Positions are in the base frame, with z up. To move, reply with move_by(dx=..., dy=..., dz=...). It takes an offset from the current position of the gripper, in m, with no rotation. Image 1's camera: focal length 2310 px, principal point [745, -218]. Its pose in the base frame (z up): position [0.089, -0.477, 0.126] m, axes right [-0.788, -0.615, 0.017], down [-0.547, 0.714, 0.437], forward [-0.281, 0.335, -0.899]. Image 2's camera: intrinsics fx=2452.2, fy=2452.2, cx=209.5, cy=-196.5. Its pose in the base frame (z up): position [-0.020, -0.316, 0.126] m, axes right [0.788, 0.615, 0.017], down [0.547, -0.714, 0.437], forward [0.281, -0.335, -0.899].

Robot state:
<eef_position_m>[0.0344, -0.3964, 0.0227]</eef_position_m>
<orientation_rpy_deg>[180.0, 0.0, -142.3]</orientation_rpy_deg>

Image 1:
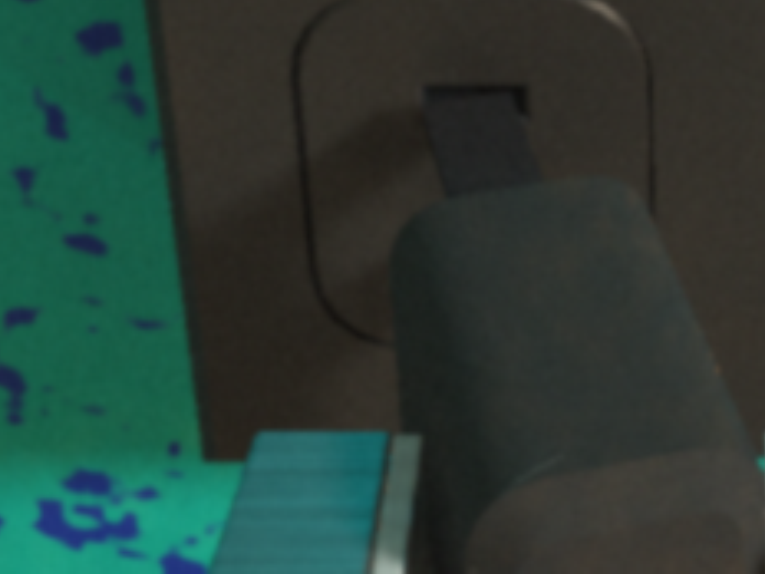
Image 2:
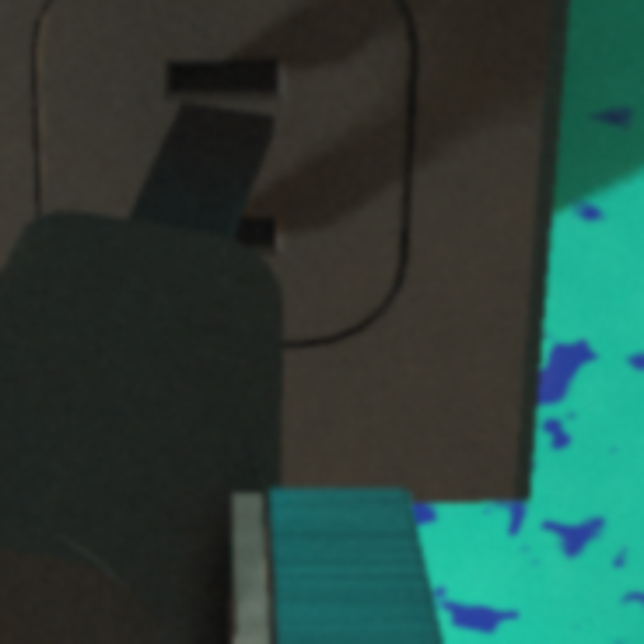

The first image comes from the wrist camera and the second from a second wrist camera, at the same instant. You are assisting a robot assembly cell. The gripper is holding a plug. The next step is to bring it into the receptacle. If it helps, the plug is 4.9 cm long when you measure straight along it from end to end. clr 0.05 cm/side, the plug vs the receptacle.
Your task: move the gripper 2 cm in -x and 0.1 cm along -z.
move_by(dx=-0.0200, dy=0.0000, dz=-0.0010)
